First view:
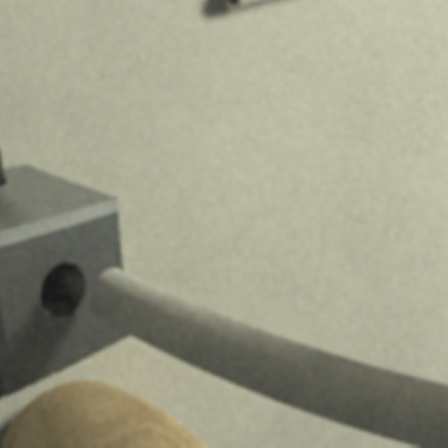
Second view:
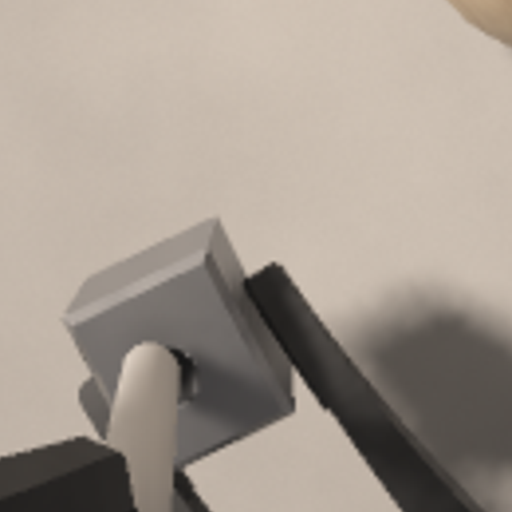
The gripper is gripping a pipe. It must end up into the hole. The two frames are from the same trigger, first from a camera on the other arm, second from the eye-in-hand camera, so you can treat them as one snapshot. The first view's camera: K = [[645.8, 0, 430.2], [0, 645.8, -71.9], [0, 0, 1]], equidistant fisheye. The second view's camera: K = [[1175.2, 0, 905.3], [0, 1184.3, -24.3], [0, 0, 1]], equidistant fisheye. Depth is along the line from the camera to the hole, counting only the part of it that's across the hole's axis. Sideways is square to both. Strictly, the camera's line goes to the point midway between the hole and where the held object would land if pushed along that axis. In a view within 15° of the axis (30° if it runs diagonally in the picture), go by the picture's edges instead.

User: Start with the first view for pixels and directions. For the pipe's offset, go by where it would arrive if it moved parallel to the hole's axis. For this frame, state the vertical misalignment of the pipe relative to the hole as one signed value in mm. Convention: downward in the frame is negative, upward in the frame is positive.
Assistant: +2 mm

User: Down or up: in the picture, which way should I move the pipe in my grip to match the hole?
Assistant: down

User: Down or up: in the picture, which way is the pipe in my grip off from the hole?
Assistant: up

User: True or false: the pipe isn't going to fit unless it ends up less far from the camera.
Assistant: True

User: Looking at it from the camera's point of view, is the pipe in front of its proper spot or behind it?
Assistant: behind

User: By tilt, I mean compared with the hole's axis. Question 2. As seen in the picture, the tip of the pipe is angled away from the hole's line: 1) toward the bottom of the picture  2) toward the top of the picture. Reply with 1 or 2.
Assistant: 2

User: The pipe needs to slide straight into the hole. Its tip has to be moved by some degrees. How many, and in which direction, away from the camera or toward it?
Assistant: 3 degrees, away from the camera.
